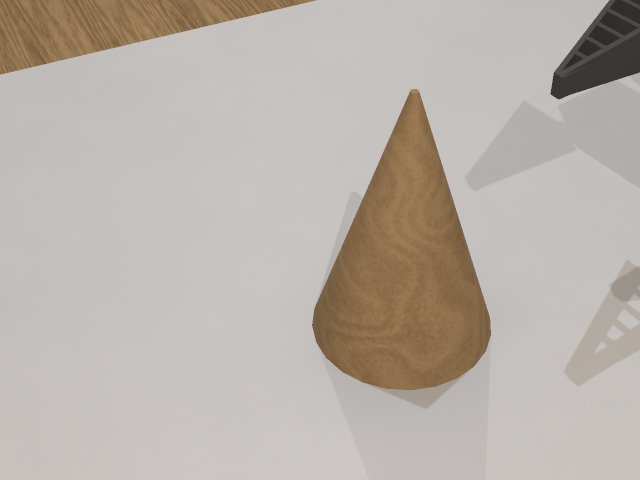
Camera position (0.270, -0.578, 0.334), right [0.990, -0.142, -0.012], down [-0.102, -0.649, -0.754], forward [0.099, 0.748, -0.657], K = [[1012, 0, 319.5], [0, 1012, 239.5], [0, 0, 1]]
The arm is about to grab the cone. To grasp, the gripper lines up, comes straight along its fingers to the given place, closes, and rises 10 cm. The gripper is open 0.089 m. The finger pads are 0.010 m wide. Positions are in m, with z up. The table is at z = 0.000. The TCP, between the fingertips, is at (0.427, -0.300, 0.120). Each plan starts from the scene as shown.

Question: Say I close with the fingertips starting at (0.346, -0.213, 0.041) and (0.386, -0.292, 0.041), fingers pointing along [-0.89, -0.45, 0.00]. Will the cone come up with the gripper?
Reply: No

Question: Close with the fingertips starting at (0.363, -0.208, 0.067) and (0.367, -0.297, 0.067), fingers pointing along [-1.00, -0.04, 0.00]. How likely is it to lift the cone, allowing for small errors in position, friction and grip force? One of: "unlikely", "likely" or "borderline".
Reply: unlikely

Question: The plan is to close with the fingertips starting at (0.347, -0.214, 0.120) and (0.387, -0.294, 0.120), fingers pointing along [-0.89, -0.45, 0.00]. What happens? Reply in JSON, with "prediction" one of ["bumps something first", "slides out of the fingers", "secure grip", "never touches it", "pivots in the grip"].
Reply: {"prediction": "never touches it"}

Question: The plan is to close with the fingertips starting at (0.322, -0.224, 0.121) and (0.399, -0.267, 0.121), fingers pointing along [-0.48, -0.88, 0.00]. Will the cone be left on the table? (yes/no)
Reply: yes
